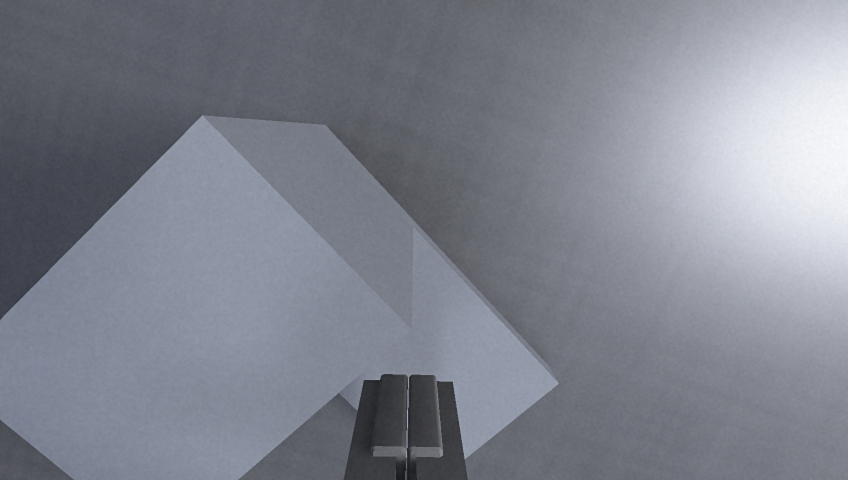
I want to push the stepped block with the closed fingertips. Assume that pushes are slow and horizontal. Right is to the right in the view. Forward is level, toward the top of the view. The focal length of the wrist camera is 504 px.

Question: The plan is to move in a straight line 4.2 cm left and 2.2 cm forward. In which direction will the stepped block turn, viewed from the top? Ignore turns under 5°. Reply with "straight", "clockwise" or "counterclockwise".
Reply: clockwise
